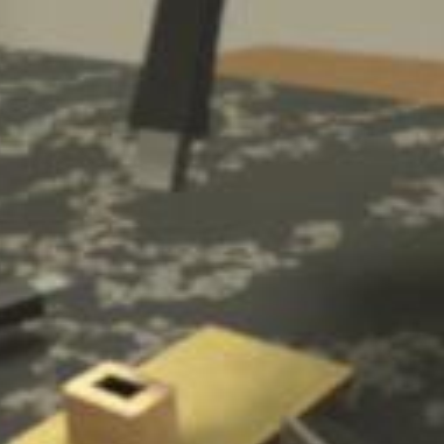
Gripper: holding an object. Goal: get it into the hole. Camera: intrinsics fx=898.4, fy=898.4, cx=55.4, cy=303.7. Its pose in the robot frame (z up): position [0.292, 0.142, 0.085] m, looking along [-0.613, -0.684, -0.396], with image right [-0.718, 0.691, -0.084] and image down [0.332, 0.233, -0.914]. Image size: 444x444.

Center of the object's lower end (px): (156, 188)
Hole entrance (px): (118, 386)
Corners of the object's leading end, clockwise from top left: (130, 183), (144, 186), (183, 192), (169, 190)
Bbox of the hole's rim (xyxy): [89, 373, 148, 400]
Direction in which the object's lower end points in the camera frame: [-0.16, 0.97, 0.16]
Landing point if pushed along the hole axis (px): (163, 361)
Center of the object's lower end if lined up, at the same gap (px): (107, 206)
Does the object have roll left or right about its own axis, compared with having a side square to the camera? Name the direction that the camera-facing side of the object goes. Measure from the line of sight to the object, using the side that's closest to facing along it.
Left
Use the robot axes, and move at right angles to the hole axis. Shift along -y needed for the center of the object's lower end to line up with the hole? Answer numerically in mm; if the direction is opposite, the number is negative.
0.3
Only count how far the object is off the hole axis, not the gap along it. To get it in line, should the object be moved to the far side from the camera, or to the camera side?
To the camera side, 7.9 mm.
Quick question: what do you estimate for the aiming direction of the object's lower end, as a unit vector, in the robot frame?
[0.34, 0.01, -0.94]
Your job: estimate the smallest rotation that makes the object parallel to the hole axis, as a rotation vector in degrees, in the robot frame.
[0, 20, 0]
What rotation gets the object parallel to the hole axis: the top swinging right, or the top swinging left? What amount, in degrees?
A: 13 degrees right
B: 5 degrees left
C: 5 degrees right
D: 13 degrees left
D
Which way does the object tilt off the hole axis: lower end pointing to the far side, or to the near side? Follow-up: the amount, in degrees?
Near side, 15 degrees
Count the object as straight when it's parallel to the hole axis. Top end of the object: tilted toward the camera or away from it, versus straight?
Away
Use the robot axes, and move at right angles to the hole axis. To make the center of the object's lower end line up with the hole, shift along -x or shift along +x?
+x
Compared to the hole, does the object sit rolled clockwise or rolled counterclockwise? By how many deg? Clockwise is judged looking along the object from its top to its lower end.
Hard to tell from this view: probably between 0 degrees and 35 degrees counterclockwise. A closer look or another angle would help.
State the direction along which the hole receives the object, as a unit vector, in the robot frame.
[0.00, 0.00, -1.00]
